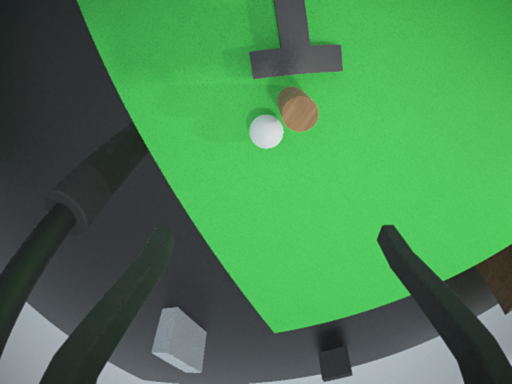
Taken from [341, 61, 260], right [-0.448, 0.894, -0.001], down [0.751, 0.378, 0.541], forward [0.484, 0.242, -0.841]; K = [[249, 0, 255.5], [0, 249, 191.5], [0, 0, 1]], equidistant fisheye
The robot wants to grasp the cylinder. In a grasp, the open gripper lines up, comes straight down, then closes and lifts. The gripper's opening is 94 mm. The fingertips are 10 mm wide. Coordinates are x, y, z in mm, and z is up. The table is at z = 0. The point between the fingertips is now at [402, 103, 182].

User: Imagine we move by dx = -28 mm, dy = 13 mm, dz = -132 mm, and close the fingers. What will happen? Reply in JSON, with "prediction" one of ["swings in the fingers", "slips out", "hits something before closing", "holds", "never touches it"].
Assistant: {"prediction": "holds"}

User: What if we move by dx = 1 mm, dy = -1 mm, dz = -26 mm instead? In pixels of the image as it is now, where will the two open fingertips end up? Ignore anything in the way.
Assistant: [182, 202] and [357, 201]

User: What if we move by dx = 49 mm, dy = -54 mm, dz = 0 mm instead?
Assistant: [72, 252] and [227, 266]
